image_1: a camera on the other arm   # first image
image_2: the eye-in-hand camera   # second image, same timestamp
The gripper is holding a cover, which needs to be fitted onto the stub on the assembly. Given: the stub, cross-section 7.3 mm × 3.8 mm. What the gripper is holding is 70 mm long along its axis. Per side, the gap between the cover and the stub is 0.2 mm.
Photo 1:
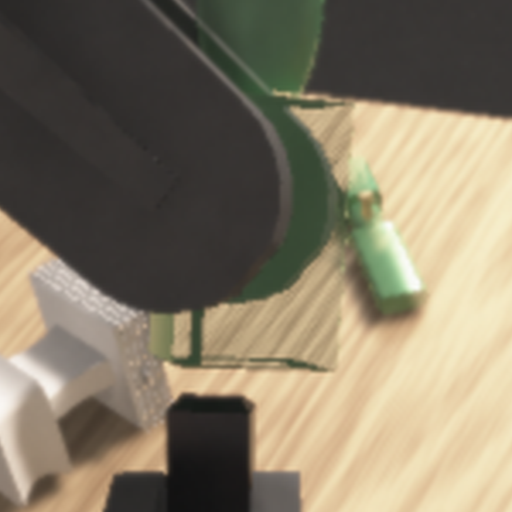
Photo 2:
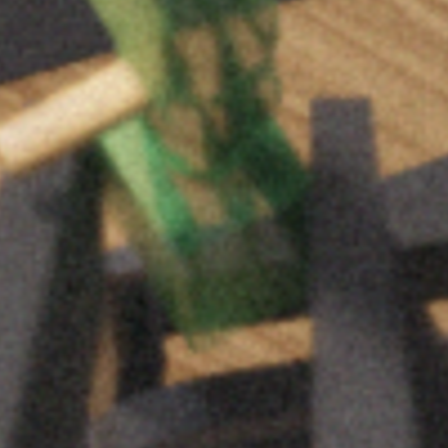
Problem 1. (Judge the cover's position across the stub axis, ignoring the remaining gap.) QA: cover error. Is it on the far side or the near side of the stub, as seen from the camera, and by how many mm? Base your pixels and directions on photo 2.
Far side, 5 mm
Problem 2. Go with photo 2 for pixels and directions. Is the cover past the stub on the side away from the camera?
Yes
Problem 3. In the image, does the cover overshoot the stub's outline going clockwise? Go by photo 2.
No.
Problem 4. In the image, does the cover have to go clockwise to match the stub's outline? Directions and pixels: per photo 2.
Yes.
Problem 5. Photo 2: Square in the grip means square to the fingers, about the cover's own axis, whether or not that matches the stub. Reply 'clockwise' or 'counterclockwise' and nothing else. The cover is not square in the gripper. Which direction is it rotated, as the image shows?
counterclockwise
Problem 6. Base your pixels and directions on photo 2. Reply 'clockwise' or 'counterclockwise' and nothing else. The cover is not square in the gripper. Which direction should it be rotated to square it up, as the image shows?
clockwise
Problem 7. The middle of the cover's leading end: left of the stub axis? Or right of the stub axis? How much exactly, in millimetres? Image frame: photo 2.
Right, 4 mm
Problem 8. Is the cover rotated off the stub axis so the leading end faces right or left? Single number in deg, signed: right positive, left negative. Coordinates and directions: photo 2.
7
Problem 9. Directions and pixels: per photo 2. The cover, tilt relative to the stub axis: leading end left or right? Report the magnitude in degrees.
Right, 7°
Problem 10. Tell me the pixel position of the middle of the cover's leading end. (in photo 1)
(241, 363)
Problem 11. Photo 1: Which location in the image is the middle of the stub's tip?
(211, 396)
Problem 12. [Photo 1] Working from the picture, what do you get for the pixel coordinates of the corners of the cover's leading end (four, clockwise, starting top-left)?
(147, 354), (301, 359), (340, 372), (174, 368)
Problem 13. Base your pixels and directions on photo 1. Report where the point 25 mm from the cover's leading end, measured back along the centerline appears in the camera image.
(258, 42)
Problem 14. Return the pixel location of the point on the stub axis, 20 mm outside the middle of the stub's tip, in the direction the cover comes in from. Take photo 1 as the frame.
(210, 157)
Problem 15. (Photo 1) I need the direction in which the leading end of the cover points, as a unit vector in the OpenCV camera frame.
[-0.06, 0.98, 0.17]
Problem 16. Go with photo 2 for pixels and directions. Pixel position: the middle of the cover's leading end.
(209, 247)
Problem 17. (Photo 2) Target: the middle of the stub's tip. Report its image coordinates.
(137, 314)
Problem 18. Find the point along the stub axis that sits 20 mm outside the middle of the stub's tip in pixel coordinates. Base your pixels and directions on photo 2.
(150, 223)
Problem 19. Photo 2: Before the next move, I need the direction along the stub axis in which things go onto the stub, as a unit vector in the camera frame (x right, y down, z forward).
[-0.11, 0.39, 0.91]
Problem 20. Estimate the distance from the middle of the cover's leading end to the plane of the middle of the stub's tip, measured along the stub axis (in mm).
4 mm
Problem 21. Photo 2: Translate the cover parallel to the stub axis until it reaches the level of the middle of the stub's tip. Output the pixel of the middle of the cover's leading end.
(205, 265)
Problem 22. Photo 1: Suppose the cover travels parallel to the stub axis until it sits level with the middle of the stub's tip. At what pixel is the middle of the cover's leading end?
(241, 413)
